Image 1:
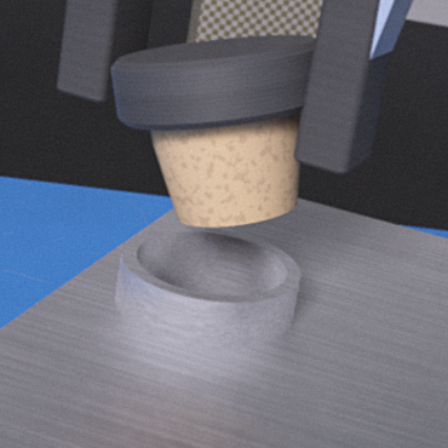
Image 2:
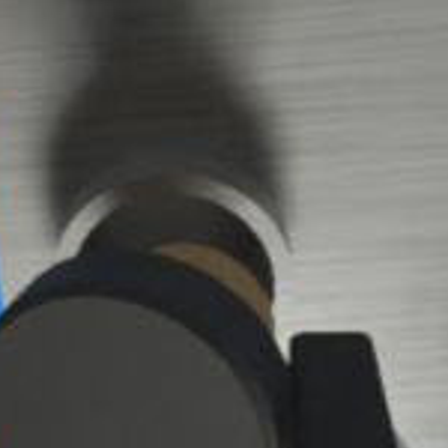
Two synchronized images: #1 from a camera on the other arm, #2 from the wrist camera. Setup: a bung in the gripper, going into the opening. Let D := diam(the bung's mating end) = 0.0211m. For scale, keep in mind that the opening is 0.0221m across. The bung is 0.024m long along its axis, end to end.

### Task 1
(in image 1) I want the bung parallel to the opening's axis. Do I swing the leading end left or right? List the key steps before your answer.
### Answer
Leading end at [237, 209]
20 mm back along its center line: [220, 73]
If it were straight, that would be at [260, 77]
The difference has a component of 40.4 px left
At about 7.19 px/mm, that's 40.4 / 7.19 = 5.6 mm
Its back end leans asin(5.6 / 20) = 16° that way, so its leading end points right
Answer: Left
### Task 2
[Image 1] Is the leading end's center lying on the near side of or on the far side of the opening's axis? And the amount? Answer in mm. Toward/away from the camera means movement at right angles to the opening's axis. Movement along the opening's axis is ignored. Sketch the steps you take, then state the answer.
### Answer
Image 1: leading end at [237, 209], opening at [212, 261]
Image 2: leading end at [193, 322], opening at [172, 290]
Let g be the gap along the axis, d the offset away from image 1's camera, and s the offset to the right in image 1
s ≈ 2.3 mm
In image 1 it looks 8.0 mm out along the axis: 0.92 g + 0.4 d = 8.0
In image 2 it looks 3.2 mm out along the axis: 0.42 g - 0.82 d - 0.38 s = 3.2
Solving: g = 8.9 mm, d = -0.4 mm
Answer: 0.4 mm to the near side
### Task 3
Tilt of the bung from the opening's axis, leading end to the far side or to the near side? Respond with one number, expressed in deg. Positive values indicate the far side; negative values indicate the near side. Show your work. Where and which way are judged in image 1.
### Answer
If it were straight, the bung would be seen about 69° from end-on
It's seen about 76° from end-on
Its back end leans 76 - 69 = 7° to the far side, so its leading end points to the near side
Answer: -7
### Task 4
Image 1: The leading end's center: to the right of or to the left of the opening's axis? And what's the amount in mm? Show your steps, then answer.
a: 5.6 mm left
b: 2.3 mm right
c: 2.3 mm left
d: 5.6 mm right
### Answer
Leading end at [237, 209], opening at [212, 261]
Gap along the axis ≈ 8.9 mm
Pushed straight in, it lands at [228, 265]
Its miss has a component of 15.7 px right
Scale that way ≈ 6.85 px/mm
Offset = 15.7 / 6.85 = 2.3 mm
Answer: b
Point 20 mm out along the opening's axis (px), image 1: [234, 133]
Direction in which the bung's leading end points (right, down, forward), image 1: [0.09, 0.98, 0.20]
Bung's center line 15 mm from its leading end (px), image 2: [146, 391]
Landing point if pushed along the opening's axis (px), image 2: [193, 285]
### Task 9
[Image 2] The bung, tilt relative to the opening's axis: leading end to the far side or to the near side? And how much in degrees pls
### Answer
1° to the near side
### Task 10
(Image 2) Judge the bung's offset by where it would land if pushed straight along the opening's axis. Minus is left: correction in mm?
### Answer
-2.3 mm
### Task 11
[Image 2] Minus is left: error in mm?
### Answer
2.3 mm
